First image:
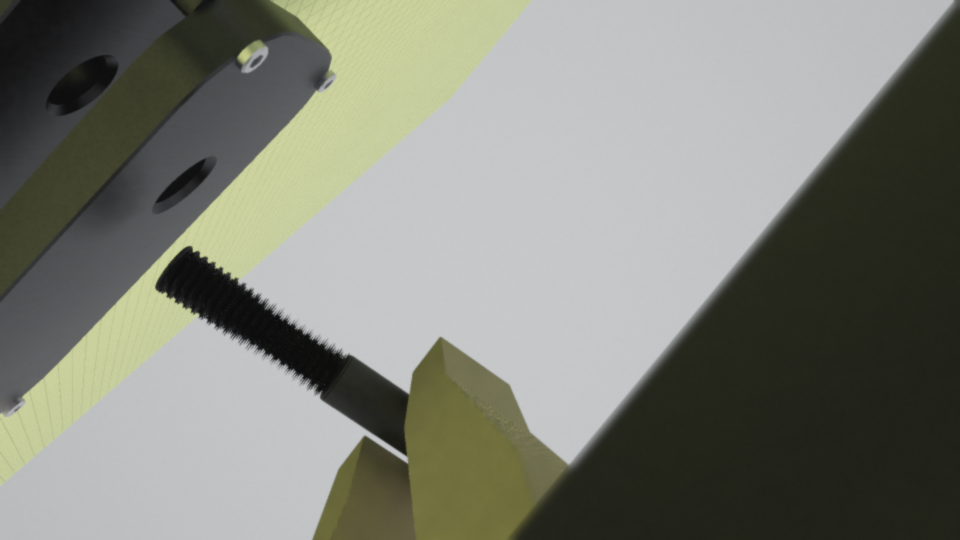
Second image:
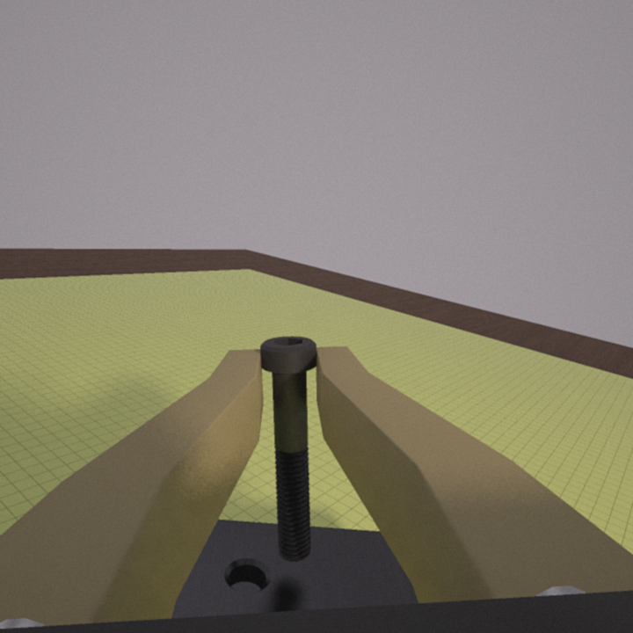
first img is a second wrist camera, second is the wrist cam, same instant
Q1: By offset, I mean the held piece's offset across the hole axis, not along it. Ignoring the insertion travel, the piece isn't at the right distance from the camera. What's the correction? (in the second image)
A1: Bring it closer to the camera.
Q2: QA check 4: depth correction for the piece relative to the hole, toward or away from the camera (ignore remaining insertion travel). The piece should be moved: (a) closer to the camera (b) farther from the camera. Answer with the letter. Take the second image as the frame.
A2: a
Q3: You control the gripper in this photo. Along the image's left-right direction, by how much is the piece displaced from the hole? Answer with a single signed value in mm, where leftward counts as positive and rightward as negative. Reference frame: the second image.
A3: -12.8 mm
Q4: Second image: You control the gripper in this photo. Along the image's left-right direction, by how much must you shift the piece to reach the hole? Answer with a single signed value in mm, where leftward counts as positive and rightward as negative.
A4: +12.8 mm
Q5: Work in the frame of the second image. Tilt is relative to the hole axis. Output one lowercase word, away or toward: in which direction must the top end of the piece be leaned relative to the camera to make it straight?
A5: toward
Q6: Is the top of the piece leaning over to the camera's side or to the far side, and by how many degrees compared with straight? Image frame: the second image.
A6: To the far side, 3 degrees.
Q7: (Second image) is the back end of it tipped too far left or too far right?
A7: left
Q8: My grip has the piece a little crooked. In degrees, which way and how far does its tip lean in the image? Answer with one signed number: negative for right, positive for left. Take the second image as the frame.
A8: -9°
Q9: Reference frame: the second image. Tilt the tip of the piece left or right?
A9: Left
